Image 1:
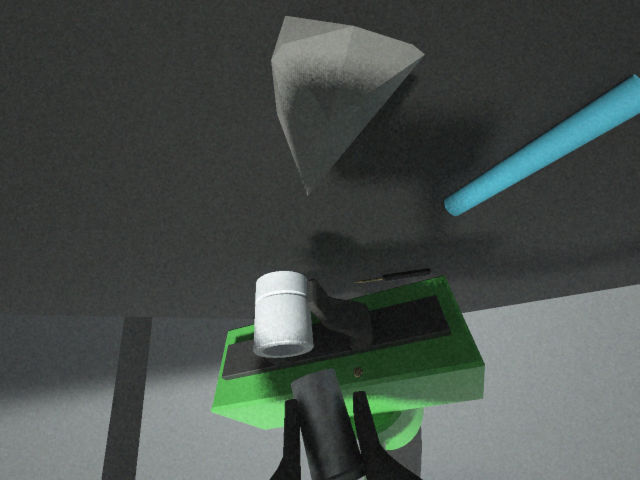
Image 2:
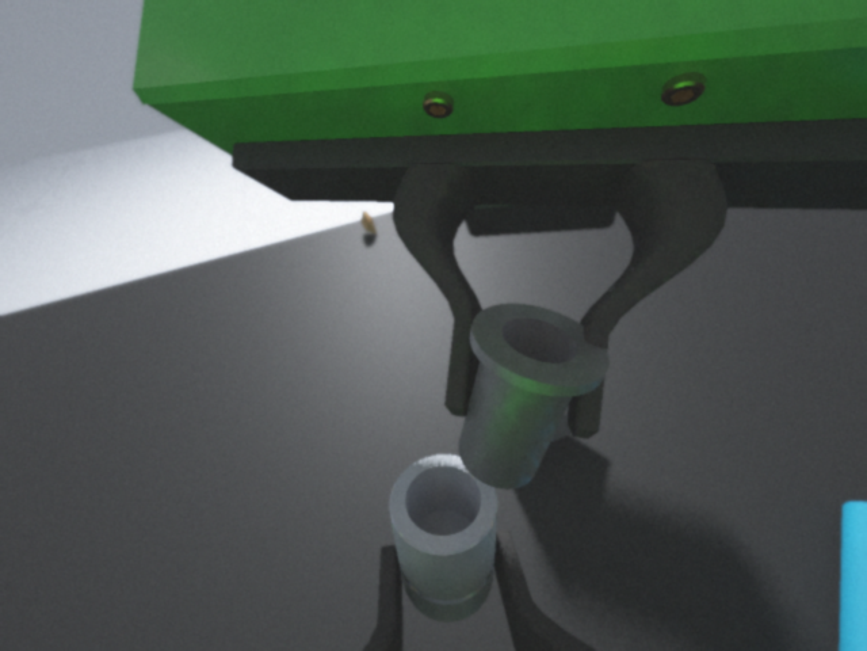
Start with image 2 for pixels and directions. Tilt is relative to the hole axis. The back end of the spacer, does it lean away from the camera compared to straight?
No
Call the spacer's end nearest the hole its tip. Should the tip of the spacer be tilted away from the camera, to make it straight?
No
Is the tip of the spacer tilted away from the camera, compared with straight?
Yes
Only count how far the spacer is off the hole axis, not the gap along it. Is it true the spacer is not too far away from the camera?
No
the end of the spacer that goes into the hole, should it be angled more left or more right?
right
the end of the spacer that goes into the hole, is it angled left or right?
left
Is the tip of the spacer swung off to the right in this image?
No.
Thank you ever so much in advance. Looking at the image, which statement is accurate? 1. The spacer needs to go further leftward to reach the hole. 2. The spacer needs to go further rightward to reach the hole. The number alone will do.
1
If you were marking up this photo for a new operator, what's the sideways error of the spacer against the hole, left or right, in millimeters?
Right, 12 mm
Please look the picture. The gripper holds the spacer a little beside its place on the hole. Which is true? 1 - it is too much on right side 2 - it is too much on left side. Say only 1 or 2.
1
